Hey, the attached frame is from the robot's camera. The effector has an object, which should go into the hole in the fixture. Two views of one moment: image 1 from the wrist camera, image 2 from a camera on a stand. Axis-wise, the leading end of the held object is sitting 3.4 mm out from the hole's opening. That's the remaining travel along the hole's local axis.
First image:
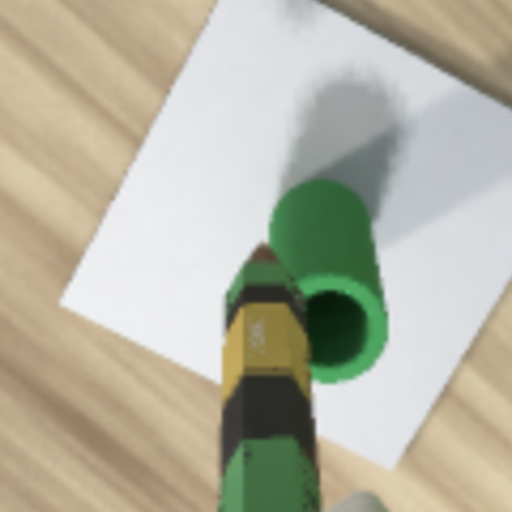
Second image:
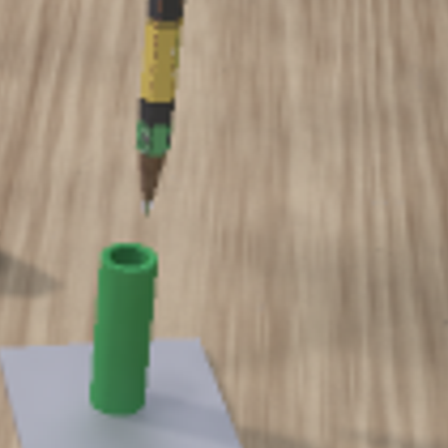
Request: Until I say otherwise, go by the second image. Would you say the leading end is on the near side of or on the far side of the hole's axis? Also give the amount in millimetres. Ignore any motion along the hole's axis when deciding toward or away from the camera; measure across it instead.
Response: Far side, 14 mm
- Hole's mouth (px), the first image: (330, 329)
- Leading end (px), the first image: (262, 243)
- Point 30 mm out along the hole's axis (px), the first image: (339, 421)
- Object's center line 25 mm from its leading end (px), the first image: (264, 313)
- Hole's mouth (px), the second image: (129, 256)
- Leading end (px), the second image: (146, 216)
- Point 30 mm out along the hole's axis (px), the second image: (139, 144)
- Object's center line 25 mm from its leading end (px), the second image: (154, 125)
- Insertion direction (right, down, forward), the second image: [-0.01, 0.76, 0.65]
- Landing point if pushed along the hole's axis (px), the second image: (145, 228)
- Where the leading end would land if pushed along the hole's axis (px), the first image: (262, 235)
